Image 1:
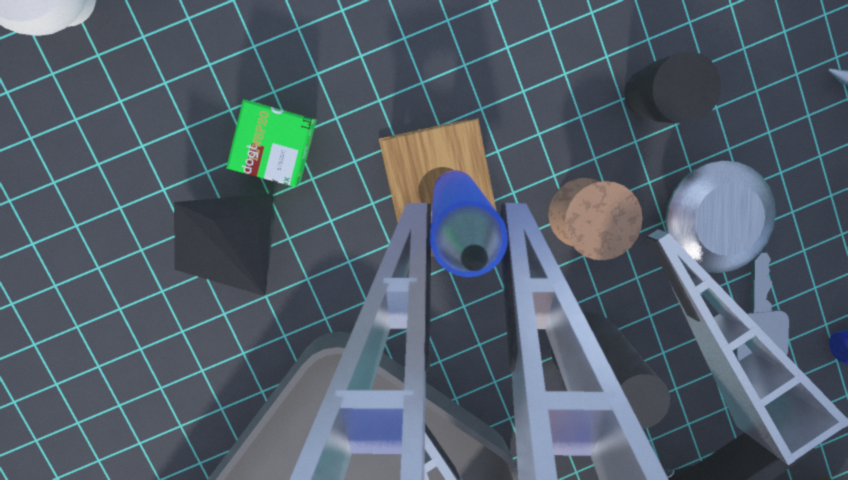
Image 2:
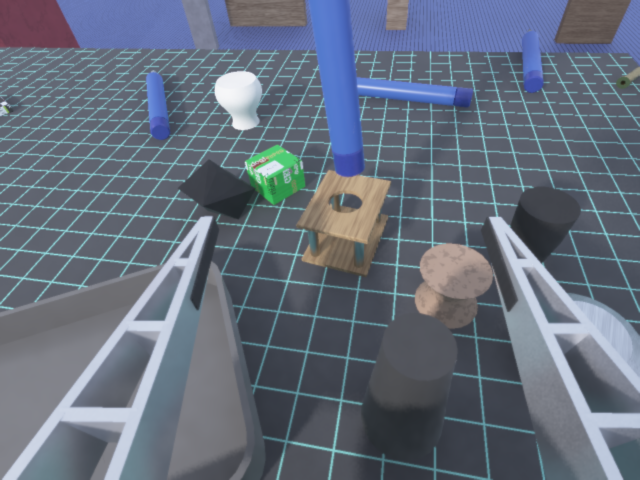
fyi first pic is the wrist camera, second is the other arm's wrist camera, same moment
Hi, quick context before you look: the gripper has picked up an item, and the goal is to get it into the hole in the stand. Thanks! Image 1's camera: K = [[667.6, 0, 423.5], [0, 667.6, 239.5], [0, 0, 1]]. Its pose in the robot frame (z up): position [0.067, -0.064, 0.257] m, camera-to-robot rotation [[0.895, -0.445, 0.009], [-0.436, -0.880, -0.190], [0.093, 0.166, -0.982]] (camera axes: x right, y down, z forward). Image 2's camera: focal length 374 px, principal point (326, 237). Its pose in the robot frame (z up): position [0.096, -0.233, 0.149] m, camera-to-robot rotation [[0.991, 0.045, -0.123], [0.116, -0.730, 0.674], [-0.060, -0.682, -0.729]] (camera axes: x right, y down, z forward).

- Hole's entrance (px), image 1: (442, 191)
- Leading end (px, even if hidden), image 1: (454, 191)
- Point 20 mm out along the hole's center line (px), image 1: (449, 197)
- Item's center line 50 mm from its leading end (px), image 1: (459, 208)
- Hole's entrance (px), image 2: (345, 201)
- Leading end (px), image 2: (350, 169)
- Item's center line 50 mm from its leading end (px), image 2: (335, 54)
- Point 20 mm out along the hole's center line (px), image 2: (344, 167)
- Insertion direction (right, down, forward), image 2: [0.06, 0.68, 0.73]
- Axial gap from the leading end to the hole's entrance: 18 mm
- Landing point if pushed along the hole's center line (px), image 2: (350, 200)
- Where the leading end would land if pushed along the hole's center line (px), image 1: (447, 186)
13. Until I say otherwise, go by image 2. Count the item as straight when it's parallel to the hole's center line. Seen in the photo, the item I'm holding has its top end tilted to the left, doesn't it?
Yes
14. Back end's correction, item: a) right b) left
a
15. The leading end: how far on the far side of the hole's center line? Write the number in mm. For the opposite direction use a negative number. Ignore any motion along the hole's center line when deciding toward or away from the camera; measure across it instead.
1
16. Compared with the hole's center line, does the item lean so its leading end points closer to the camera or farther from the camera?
Closer
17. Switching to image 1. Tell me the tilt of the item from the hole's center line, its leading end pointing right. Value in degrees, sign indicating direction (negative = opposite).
6
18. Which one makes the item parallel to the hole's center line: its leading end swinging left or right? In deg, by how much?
Left, 6 degrees
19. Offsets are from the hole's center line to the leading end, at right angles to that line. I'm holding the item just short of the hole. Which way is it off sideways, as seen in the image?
Right.
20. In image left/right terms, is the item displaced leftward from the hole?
No
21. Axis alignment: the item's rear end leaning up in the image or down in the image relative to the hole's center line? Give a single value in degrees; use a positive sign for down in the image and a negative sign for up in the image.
-1
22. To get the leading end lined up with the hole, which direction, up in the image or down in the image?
Down
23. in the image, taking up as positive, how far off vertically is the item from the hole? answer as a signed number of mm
+2 mm
